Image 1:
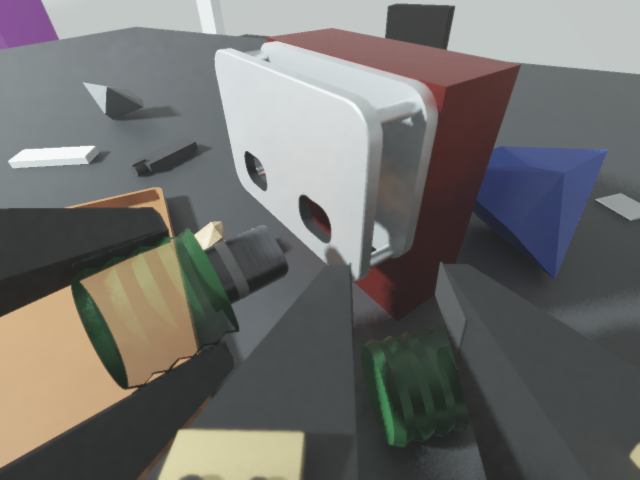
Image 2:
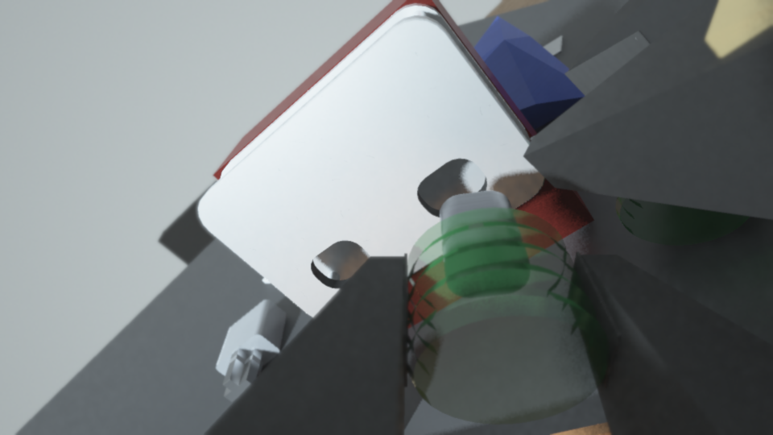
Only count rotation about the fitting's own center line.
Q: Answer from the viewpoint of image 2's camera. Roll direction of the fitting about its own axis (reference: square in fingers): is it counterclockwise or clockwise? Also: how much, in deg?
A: Counterclockwise, 8 deg
